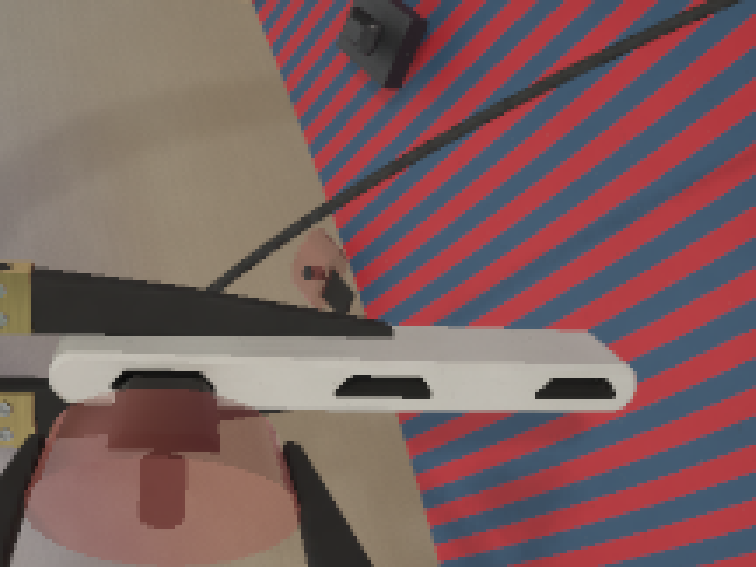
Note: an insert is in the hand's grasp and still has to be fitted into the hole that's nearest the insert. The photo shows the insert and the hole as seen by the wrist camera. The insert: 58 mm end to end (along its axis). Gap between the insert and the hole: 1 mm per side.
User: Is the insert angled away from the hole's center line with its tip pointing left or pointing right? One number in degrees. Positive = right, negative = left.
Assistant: 0

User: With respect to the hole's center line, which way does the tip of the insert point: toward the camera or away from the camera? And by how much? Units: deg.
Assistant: 0°

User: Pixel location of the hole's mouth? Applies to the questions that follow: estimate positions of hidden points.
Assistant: (163, 381)

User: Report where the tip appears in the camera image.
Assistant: (166, 385)

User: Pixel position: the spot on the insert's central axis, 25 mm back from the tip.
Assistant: (164, 432)

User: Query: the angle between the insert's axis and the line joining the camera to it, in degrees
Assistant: 25

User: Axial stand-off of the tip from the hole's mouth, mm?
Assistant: 2 mm

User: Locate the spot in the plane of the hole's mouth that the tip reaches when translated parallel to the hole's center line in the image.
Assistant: (166, 382)

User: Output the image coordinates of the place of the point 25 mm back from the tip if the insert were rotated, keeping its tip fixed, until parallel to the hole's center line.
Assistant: (164, 432)
